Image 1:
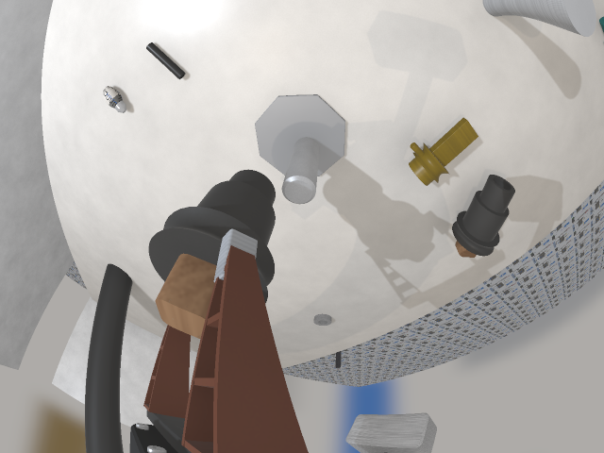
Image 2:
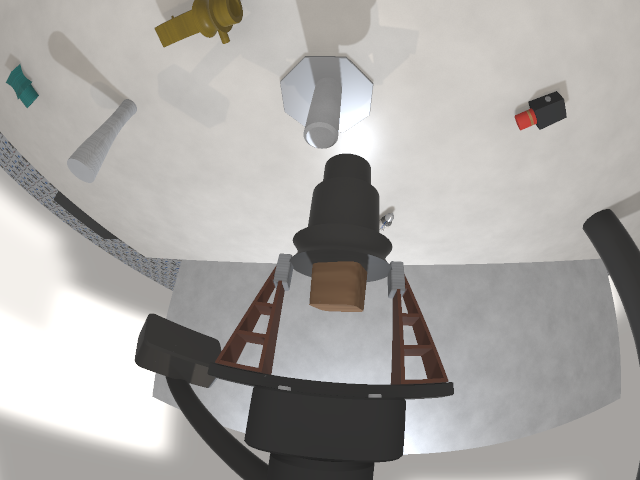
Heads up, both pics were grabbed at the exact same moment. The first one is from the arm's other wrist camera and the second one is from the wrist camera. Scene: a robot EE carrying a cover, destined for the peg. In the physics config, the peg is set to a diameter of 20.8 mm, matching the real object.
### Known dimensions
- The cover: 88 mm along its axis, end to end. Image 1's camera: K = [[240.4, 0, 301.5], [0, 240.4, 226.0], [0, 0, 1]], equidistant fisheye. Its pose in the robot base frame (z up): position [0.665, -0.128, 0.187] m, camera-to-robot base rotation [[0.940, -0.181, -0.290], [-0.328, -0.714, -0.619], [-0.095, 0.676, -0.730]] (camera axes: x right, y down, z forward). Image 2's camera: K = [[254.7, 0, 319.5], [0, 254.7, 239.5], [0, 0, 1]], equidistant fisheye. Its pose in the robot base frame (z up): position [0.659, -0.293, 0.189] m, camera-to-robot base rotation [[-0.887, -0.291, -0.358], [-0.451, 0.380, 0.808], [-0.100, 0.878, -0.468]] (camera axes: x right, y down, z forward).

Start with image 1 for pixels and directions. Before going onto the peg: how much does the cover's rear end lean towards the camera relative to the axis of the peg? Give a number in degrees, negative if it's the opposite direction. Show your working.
Leading end at [251, 191]
50 mm back along its center line: [219, 250]
If it were straight, that would be at [224, 254]
The difference has a component of 2.6 px towards the camera
At about 1.33 px/mm, that's 2.6 / 1.33 = 2.0 mm
Its rear end leans asin(2.0 / 50) = 2° that way, so its leading end points away from the camera
Final answer: 2
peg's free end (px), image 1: [298, 192]
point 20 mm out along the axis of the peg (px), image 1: [294, 213]
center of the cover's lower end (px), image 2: [347, 169]
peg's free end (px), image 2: [320, 138]
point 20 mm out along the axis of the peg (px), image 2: [316, 160]
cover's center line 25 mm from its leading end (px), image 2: [345, 201]
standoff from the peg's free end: 3.6 mm
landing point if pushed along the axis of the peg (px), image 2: [348, 165]
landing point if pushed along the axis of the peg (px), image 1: [253, 188]
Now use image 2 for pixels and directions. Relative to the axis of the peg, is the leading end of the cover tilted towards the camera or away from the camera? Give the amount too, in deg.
4° towards
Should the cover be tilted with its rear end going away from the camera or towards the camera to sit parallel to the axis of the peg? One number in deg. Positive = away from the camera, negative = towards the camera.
-4
